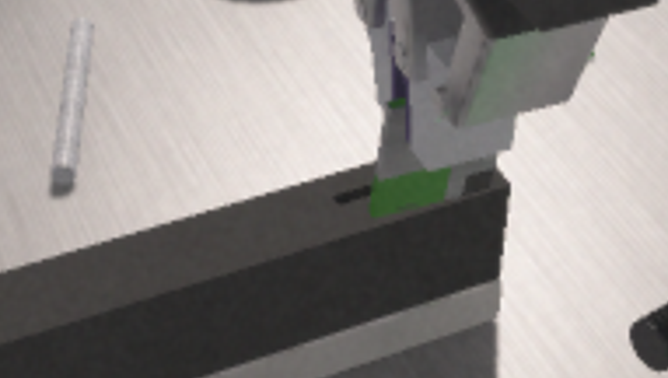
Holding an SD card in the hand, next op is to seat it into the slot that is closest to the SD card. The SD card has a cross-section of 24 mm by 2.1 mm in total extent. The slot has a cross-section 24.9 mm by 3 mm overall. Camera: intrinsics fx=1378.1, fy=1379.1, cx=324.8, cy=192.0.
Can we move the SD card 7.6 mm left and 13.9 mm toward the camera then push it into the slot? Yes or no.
No. That move goes the wrong way. Tilt the SD card's top 5° left and 10° away from the camera, pivoting on its bottom. Twist it 3° counterclockwise, as seen from its top. Move the SD card 7.6 mm left and 13.9 mm away from the camera. Then slide it straight in.
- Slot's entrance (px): [391, 183]
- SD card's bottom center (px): [429, 200]
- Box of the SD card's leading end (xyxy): [368, 181, 488, 219]
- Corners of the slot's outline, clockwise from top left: [332, 196], [443, 162], [449, 171], [338, 205]
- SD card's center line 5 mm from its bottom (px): [432, 184]
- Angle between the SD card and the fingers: 19°
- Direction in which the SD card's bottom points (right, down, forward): [-0.06, 0.59, 0.80]
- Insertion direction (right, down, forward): [0.01, 0.72, 0.69]
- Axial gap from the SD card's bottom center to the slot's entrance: 9.3 mm
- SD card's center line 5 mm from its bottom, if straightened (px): [430, 180]
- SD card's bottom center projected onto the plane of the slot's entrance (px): [427, 234]
